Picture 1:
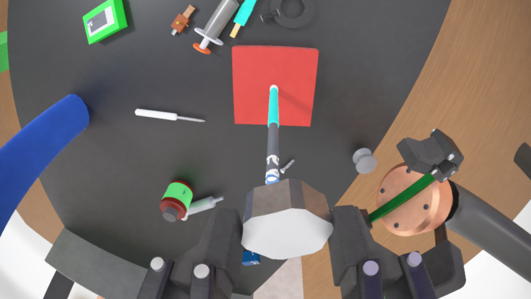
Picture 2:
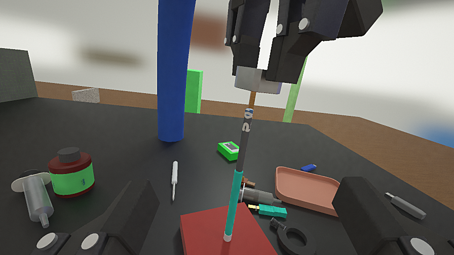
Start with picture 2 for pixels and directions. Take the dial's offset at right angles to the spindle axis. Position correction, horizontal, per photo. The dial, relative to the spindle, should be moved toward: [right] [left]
Left
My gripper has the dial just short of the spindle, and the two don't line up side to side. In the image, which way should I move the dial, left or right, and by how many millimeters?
Left, 3.1 mm
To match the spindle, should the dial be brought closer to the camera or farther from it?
Farther
